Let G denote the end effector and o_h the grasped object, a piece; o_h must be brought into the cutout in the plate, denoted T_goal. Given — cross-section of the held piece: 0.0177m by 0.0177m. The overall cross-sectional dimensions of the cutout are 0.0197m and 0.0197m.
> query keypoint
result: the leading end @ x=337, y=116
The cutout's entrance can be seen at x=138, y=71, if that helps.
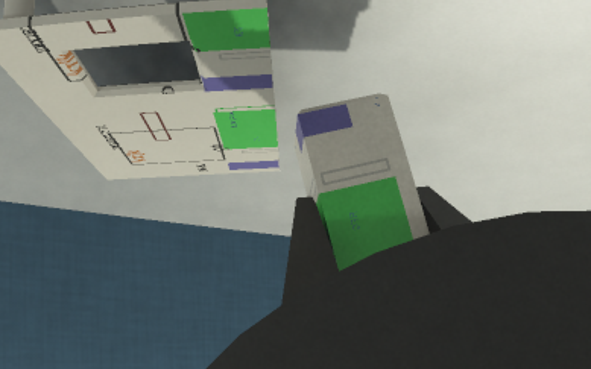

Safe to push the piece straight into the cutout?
No. Swing the piece's rear end 11° to the left and 3° away from the viewer, pivoting on its leading end. Turn it 3° anticlockwise, as seen from its rear end. Shift the piece 36.2 mm to the left and 22.0 mm toward the viewer. Then push it straight in.

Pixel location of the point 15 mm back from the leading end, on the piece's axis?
x=357, y=186

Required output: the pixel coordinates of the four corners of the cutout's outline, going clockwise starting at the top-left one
x=67, y=52, x=187, y=43, x=202, y=88, x=97, y=95

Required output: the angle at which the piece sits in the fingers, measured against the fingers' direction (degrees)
51°

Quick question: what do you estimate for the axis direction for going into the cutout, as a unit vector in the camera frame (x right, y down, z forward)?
[-0.04, -0.97, 0.23]

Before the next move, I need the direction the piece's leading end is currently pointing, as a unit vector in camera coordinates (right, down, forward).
[-0.23, -0.94, 0.27]

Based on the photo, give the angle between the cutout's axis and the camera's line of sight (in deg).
67°

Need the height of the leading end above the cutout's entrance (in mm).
1.9 mm
